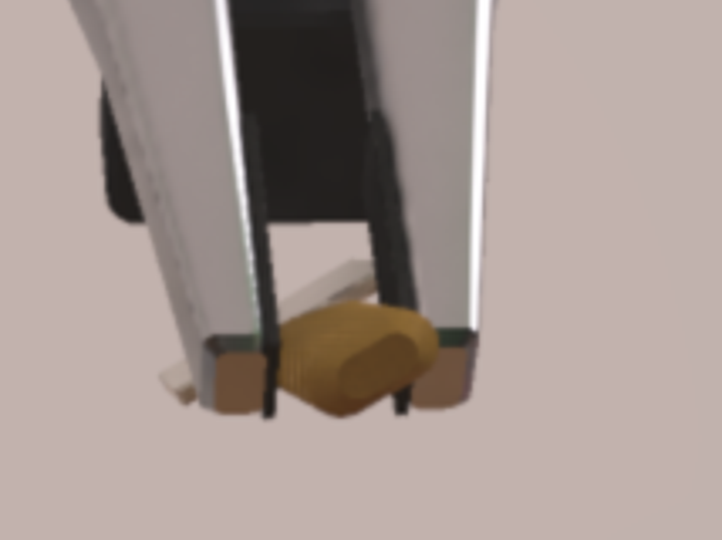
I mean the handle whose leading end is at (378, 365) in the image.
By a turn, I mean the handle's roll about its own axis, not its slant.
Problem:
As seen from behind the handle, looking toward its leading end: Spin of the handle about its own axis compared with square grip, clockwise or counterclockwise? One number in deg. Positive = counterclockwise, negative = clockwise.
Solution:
-30
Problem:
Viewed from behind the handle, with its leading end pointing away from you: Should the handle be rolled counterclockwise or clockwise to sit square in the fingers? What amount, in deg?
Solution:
counterclockwise, 30 deg
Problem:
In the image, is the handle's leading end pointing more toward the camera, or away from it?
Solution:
toward
